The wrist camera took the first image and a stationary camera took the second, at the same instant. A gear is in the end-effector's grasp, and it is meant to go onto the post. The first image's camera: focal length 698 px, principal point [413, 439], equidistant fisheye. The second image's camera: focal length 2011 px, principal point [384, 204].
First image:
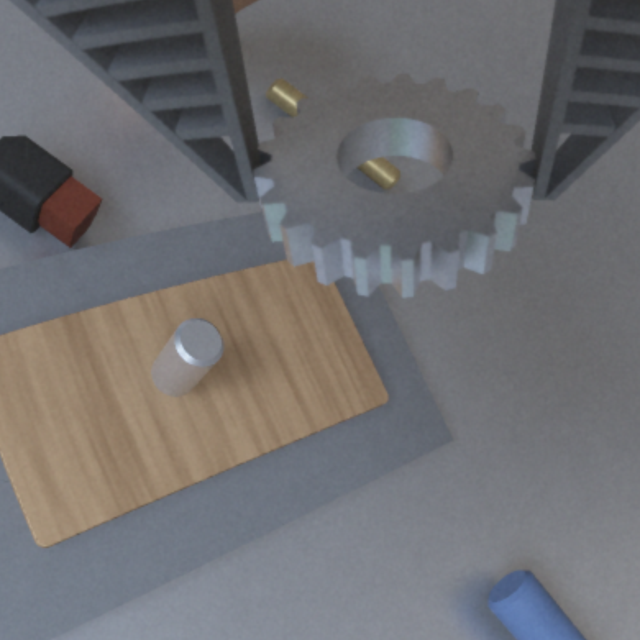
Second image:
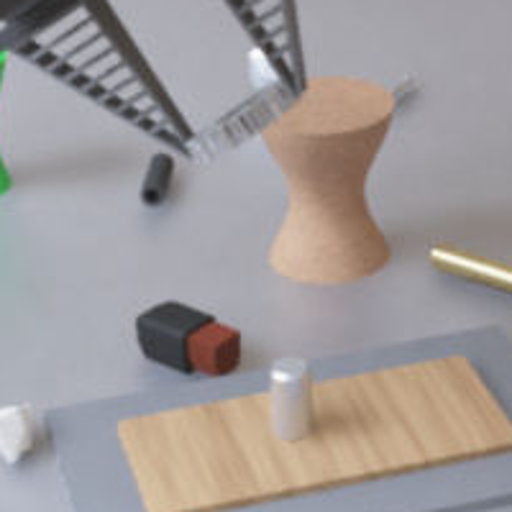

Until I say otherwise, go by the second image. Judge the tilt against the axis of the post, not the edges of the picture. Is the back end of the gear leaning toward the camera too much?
No
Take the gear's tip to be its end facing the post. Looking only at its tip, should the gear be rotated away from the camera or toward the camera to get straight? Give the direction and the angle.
Away from the camera, 17.2°
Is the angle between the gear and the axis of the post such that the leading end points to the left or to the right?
Right
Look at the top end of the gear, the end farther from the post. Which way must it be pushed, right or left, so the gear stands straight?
Right
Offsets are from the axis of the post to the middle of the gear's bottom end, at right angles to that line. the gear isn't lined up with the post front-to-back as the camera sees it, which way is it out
forward, toward the camera
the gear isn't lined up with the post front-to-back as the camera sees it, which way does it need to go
back, away from the camera
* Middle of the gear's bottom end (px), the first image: [395, 191]
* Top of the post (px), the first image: [201, 340]
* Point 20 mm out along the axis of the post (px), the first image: [229, 305]
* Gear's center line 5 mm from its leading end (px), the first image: [395, 166]
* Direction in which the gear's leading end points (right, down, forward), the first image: [-0.01, 0.42, 0.91]
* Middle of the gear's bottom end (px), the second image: [251, 129]
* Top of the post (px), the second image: [290, 366]
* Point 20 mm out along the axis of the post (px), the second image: [287, 312]
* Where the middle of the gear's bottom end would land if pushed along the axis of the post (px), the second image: [268, 395]
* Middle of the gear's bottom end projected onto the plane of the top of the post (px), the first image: [185, 404]
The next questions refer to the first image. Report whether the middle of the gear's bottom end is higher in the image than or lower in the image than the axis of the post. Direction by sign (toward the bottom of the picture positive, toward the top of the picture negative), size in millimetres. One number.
18
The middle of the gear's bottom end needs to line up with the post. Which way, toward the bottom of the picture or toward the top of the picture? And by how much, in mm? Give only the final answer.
18 mm up
